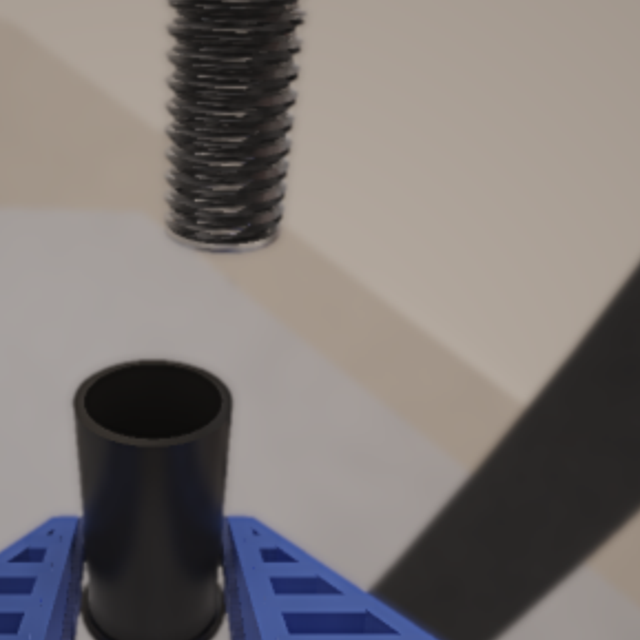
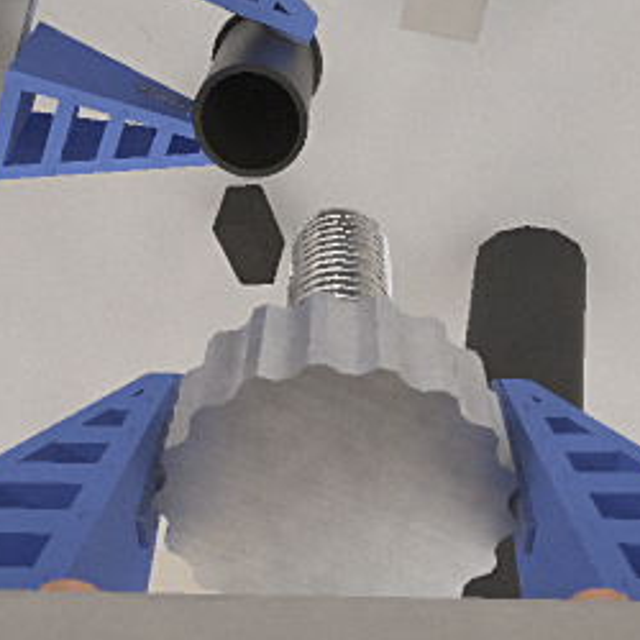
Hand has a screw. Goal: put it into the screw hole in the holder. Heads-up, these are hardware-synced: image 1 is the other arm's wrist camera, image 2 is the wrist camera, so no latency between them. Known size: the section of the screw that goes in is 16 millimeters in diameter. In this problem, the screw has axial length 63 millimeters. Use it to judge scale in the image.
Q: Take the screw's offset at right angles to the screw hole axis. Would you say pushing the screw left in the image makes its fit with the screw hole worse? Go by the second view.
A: No

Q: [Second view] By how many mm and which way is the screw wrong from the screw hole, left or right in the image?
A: 18 mm right

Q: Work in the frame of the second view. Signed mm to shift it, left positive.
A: 18 mm

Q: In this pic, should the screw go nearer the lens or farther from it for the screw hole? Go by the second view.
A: Nearer

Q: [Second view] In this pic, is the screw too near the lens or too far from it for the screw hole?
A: Too far
